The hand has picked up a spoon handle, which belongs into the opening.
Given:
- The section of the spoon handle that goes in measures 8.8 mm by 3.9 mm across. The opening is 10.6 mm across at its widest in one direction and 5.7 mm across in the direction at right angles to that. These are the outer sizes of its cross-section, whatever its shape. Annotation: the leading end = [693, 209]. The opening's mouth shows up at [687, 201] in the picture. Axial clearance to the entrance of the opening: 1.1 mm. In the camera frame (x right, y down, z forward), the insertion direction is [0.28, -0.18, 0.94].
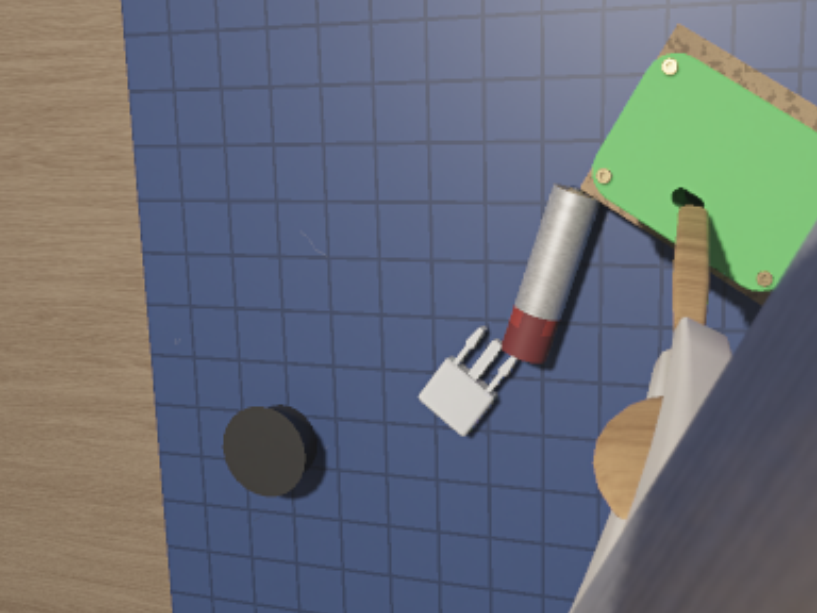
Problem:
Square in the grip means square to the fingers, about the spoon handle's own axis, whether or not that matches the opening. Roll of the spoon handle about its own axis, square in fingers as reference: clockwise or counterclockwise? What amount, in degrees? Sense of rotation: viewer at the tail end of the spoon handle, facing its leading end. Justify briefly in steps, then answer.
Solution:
Across its leading end, its midline runs from [684, 208] to [702, 211]
Square in the fingers, that would run from [685, 205] to [701, 213]
So it's rolled about 19° counterclockwise
Final answer: 19° counterclockwise
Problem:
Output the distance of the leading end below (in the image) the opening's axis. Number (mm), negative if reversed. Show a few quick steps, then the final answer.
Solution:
Leading end at [693, 209], opening at [687, 201]
Gap along the axis ≈ 1.1 mm
Pushed straight in, it lands at [694, 209]
Its miss has a component of 7.7 px toward the bottom of the picture
Scale that way ≈ 3.46 px/mm
Offset = 7.7 / 3.46 = 2.2 mm
Final answer: +2.2
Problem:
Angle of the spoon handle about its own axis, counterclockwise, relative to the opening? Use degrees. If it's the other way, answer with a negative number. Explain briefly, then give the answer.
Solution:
Across its leading end, its midline runs from [684, 208] to [702, 211]
Matched to the opening, that would run from [686, 205] to [701, 214]
So it's rolled about 23° counterclockwise
Final answer: +23
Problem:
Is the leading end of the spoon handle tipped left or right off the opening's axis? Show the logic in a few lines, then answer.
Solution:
Leading end at [693, 209]
50 mm back along its center line: [691, 269]
If it were straight, that would be at [670, 219]
The difference has a component of 21.7 px right
At about 4.21 px/mm, that's 21.7 / 4.21 = 5.2 mm
Its tail end leans asin(5.2 / 50) = 6° that way, so its leading end points left
Final answer: left
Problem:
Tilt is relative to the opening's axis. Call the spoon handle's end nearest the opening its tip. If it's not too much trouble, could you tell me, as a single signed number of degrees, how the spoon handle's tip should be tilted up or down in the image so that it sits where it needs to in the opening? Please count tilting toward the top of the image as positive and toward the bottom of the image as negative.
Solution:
-14°
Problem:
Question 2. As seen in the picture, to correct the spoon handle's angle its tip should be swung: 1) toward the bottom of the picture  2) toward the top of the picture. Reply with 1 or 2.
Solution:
1
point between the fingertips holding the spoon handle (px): [690, 350]
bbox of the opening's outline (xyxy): [670, 187, 704, 216]
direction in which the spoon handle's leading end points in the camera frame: [0.17, -0.41, 0.89]
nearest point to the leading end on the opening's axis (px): [687, 202]
